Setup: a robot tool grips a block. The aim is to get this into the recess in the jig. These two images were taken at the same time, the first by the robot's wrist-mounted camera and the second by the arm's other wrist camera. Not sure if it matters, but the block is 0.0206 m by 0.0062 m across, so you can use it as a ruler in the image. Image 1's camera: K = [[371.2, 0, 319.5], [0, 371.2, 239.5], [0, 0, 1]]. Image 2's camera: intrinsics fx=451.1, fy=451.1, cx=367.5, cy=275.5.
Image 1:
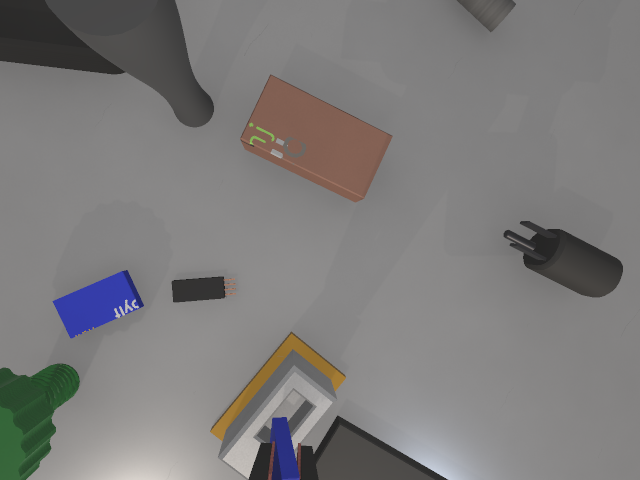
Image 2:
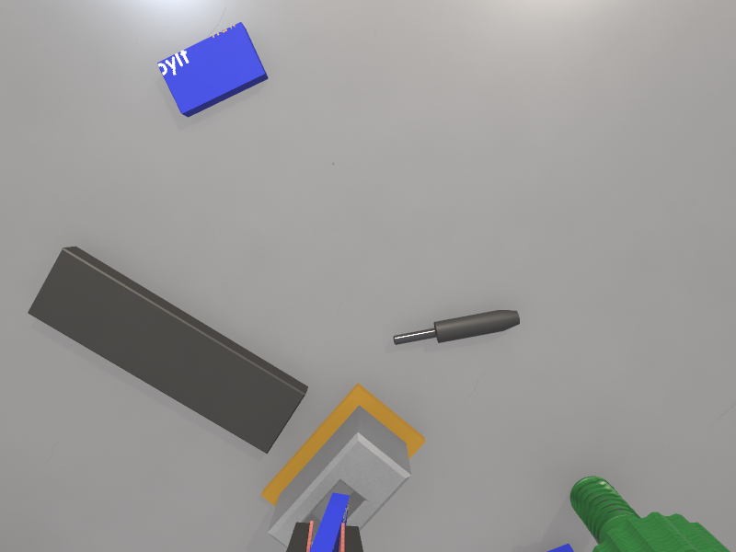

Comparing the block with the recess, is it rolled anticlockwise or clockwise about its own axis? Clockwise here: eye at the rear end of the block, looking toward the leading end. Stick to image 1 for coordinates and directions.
Anticlockwise

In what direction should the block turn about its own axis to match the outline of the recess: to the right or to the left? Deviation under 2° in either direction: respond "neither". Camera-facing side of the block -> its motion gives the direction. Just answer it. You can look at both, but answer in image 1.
Right

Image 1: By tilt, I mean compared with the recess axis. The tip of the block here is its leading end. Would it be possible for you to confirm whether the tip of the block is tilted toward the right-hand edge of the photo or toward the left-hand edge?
It is tilted toward the left-hand edge.

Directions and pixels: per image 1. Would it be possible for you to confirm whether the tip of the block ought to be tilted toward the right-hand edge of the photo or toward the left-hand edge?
It ought to be tilted toward the right-hand edge.

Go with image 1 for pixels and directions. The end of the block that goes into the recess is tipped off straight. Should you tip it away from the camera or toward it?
away

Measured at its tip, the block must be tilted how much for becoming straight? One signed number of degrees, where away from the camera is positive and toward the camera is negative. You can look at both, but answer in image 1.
+5°

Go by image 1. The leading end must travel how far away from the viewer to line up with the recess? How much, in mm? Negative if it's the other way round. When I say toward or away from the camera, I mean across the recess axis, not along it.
-3.8

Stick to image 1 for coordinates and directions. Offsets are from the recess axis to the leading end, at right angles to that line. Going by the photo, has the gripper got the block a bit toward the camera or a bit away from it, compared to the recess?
A bit away from the camera, 3.8 mm.

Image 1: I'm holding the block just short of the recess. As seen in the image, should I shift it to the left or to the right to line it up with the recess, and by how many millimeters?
To the right, 3.4 mm

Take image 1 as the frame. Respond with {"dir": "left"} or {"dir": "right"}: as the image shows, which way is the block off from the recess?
{"dir": "left"}
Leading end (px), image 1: (277, 439)
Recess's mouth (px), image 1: (285, 421)
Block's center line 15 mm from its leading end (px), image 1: (280, 463)
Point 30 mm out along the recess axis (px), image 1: (285, 461)
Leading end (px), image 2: (338, 521)
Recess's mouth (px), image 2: (330, 516)
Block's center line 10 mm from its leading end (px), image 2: (332, 538)
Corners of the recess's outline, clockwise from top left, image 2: (340, 482), (364, 501), (320, 550), (296, 531)
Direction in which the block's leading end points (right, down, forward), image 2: [0.12, -0.04, 0.99]
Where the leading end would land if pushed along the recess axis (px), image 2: (339, 507)
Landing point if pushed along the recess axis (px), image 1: (277, 430)

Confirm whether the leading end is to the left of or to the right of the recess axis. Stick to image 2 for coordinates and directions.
Right

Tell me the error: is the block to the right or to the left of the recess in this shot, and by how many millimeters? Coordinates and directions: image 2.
To the right, 3.1 millimeters

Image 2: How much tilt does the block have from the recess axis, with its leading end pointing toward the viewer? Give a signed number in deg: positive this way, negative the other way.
-5

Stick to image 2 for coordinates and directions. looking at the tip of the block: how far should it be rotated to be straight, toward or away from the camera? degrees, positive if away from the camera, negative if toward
-5°
